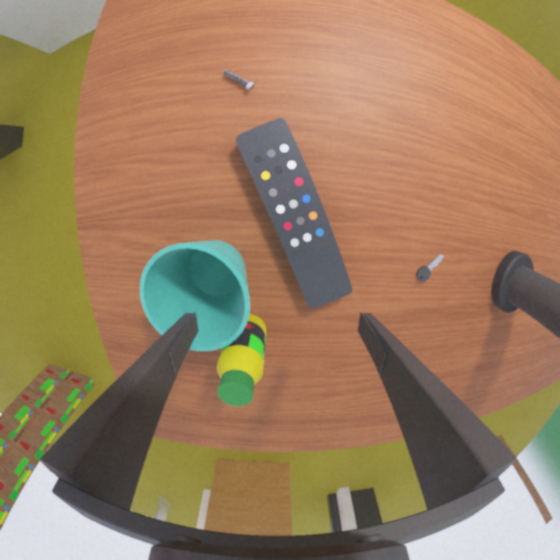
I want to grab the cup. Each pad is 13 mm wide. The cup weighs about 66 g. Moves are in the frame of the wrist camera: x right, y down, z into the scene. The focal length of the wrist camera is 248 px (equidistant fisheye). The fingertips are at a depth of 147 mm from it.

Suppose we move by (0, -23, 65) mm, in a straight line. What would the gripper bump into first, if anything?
Nothing
